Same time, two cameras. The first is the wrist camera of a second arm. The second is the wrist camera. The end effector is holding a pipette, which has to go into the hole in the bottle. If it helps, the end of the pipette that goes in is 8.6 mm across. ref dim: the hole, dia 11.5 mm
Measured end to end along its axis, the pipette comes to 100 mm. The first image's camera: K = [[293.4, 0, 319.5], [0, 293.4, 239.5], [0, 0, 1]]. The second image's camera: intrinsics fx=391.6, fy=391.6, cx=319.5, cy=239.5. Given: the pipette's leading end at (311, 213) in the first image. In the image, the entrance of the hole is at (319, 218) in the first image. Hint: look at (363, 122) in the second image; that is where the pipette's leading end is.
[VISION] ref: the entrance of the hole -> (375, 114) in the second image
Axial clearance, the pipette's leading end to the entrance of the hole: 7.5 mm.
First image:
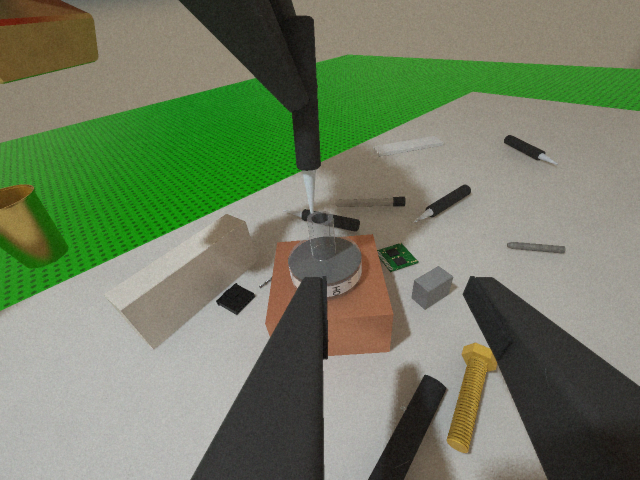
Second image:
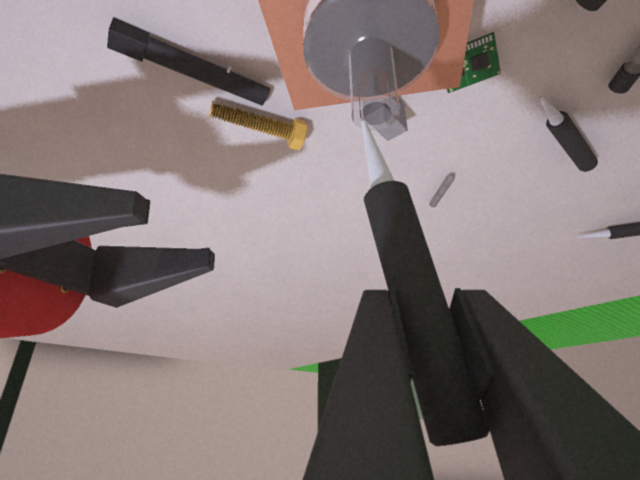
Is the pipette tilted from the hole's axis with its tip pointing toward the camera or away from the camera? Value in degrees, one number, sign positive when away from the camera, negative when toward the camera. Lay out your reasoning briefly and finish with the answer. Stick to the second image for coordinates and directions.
If it were straight, the pipette would be seen about 47° from end-on
It's seen about 50° from end-on
Its back end leans 50 - 47 = 3° away from the camera, so its tip points toward the camera
Answer: -3

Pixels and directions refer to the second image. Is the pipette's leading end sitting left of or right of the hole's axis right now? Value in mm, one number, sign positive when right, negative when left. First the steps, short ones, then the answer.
Tip at (363, 122), hole at (375, 114)
Gap along the axis ≈ 7.5 mm
Pushed straight in, it lands at (362, 106)
Its miss has a component of 12.3 px left
Scale that way ≈ 2.81 px/mm
Offset = 12.3 / 2.81 = 4.4 mm
Answer: -4.4

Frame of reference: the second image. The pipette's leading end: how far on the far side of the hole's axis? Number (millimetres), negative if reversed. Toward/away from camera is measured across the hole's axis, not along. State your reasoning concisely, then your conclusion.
The second image: tip at (363, 122), hole at (375, 114)
The first image: tip at (311, 213), hole at (319, 218)
Let g be the gap along the axis, d the offset away from the second image's camera, and s the offset to the right in the second image
s ≈ -4.4 mm
In the second image it looks 2.2 mm out along the axis: 0.72 g + 0.7 d + 0.01 s = 2.2
In the first image it looks -4.7 mm across the axis (right is positive): 1.0 d + 0.07 s = -4.7
Solving: g = 7.4 mm, d = -4.4 mm
Answer: -4.4
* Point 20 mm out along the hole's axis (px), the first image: (316, 191)
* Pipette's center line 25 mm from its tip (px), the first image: (309, 174)
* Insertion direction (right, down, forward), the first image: [0.10, 0.77, 0.63]
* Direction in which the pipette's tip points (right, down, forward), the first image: [0.05, 0.87, 0.49]
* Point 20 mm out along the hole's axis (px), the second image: (379, 157)
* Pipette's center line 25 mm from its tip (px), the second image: (381, 181)
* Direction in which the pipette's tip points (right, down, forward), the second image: [-0.18, -0.88, 0.43]
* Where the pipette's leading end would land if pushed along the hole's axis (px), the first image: (313, 222)
